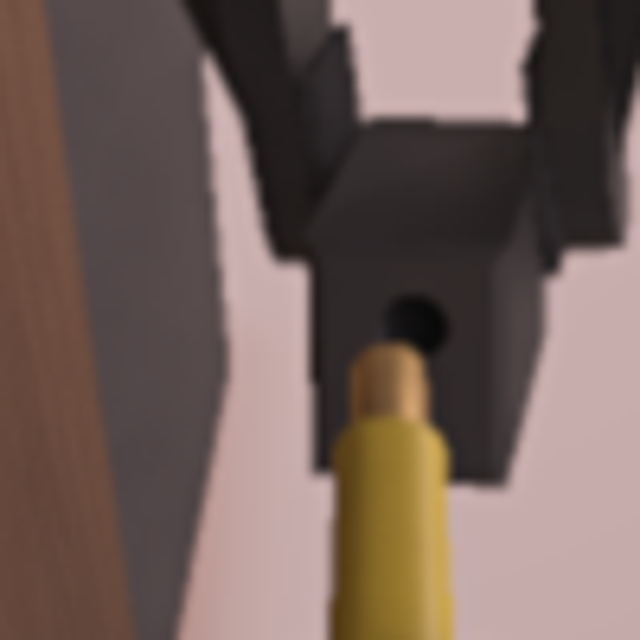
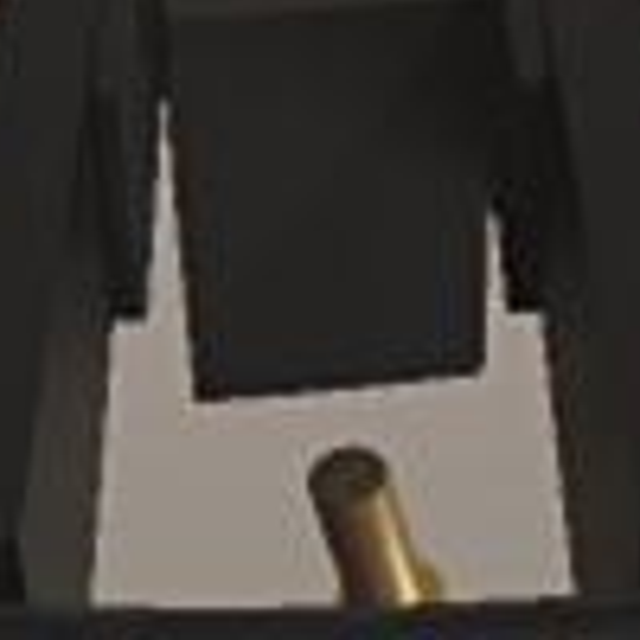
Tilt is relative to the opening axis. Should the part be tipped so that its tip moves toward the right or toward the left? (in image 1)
Its tip should move toward the right.
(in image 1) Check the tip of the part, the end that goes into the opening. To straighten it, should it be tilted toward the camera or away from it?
Toward the camera
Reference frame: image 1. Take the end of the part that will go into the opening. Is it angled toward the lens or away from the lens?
Away from the lens
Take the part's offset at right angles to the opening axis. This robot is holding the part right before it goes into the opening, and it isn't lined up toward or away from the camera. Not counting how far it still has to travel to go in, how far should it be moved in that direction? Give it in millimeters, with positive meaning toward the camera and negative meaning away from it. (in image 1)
-1.8 mm
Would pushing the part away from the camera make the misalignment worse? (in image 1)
No
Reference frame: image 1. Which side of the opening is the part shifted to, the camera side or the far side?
The camera side, 1.8 mm.
